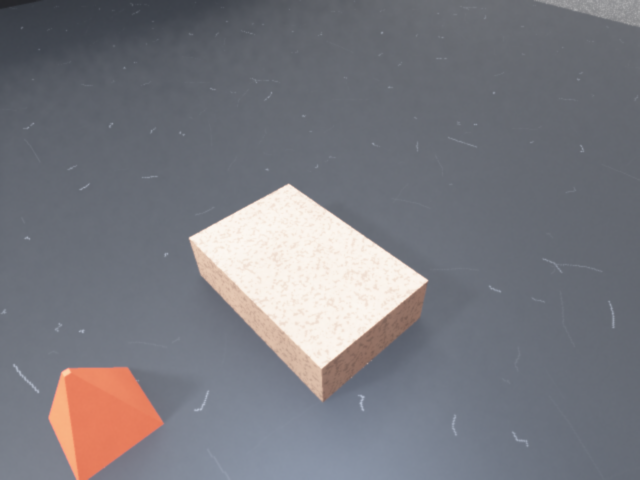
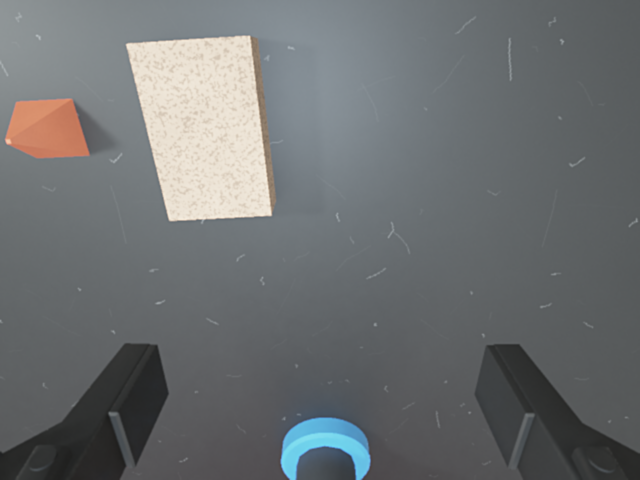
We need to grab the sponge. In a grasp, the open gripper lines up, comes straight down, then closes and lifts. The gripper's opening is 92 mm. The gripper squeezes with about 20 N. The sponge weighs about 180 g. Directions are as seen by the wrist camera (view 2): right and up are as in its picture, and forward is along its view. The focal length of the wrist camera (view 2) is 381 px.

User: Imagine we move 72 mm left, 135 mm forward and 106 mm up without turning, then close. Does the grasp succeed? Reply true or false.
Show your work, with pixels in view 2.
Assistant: Open fingertips: (139, 134) and (281, 133)
Their height above the table: 18 mm
Way in: clear.
The fingers overlap it by 12 mm from their tips.
Width at the pads: 70 mm
Once gripped, the pads press on it head-on.
Weight: about 180 g
Center of mass: (211, 133), 0 mm horizontally from the middle of where it's gripped
The pads can hold that.
Answer: true

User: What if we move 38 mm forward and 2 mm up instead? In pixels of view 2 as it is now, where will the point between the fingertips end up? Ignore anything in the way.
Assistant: (321, 330)

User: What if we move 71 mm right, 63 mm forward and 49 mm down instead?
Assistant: (476, 429)
